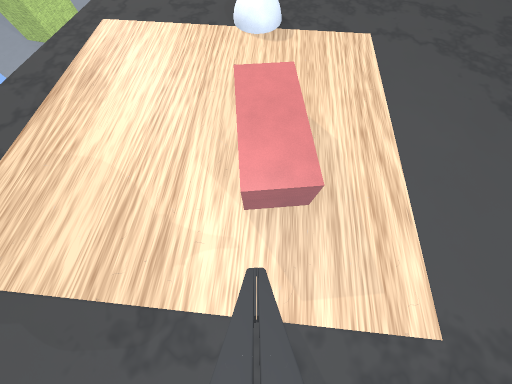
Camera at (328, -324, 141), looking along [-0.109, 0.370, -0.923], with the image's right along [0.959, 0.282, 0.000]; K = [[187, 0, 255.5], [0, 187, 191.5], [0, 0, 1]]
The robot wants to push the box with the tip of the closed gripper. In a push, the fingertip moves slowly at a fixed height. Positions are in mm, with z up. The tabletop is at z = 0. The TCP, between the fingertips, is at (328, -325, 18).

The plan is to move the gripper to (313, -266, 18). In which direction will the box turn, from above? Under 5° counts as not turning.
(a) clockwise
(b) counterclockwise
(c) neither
c
